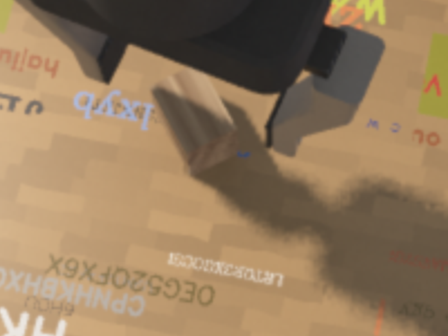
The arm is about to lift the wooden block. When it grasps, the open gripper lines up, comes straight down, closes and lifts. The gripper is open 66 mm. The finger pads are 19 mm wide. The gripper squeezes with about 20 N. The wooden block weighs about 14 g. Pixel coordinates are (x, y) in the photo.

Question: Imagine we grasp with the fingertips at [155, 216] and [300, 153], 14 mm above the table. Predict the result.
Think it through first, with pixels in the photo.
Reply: Way in: clear.
Between the pads: nothing. They close 5 mm to the side of it.
Answer: The fingers miss it, and close on air.
